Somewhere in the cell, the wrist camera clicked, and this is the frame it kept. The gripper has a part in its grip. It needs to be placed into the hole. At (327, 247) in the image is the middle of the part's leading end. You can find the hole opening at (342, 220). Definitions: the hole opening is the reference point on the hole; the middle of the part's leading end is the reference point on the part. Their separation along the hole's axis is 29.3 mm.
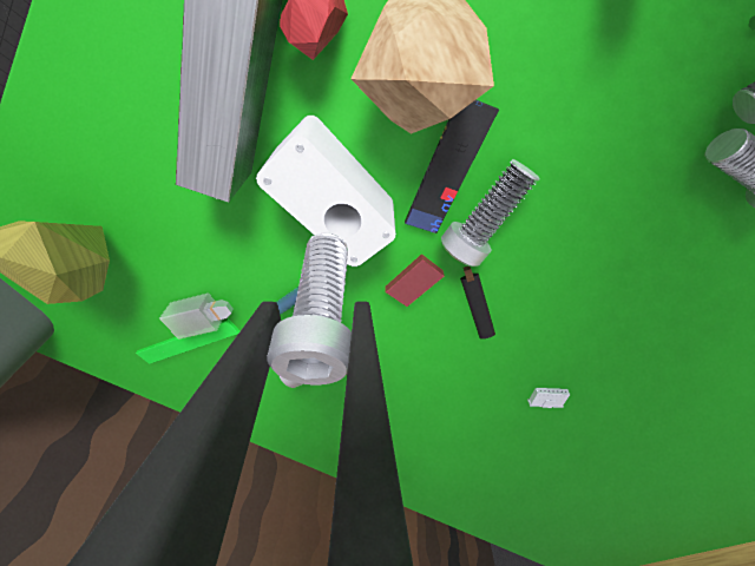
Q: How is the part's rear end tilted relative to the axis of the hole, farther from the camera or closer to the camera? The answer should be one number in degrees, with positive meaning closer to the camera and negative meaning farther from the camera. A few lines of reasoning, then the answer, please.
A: Tip at (327, 247)
50 mm back along its center line: (314, 337)
If it were straight, that would be at (312, 319)
The difference has a component of 19.3 px farther from the camera
At about 1.87 px/mm, that's 19.3 / 1.87 = 10.3 mm
Its rear end leans asin(10.3 / 50) = 12° that way, so its tip points closer to the camera
=> -12
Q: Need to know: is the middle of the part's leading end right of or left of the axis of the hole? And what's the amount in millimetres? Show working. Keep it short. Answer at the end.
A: Tip at (327, 247), hole at (342, 220)
Gap along the axis ≈ 29.3 mm
Pushed straight in, it lands at (333, 218)
Its miss has a component of 9.1 px left
Scale that way ≈ 1.85 px/mm
Offset = 9.1 / 1.85 = 4.9 mm
=> 4.9 mm left
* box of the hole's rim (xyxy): [323, 203, 361, 237]
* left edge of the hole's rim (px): (323, 217)
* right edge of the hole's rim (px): (361, 224)
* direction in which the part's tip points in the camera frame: [0.02, -0.76, 0.65]
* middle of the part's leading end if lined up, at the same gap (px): (338, 249)
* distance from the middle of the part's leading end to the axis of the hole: 4.9 mm
